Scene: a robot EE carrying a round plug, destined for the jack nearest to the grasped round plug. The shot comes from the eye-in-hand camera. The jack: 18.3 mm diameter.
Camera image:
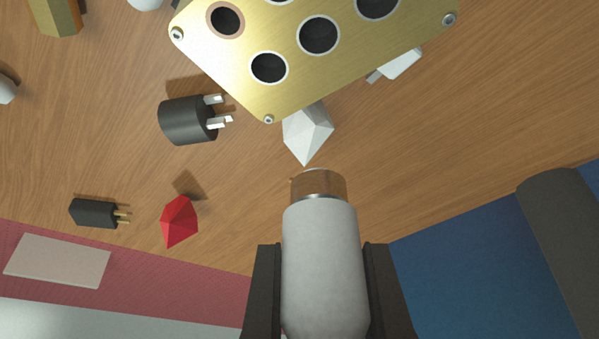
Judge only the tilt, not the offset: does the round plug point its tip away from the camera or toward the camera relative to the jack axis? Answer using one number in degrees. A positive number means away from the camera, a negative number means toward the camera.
0
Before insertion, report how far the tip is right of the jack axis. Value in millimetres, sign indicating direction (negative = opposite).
-3.6
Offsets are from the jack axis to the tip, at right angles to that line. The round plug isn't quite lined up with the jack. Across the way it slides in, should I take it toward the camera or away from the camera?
toward
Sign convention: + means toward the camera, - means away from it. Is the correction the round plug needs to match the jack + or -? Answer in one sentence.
The correction is +.
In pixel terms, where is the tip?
(317, 179)
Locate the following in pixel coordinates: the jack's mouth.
(318, 36)
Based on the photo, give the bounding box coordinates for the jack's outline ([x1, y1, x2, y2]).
[298, 17, 337, 53]
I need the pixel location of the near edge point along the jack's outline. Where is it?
(317, 17)
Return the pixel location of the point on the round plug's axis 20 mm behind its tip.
(320, 235)
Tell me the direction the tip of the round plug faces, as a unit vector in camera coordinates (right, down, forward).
[-0.01, -0.81, 0.59]
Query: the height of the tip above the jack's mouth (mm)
80.6 mm
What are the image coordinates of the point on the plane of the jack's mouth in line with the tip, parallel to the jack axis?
(310, 40)
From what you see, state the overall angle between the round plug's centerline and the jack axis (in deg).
0°
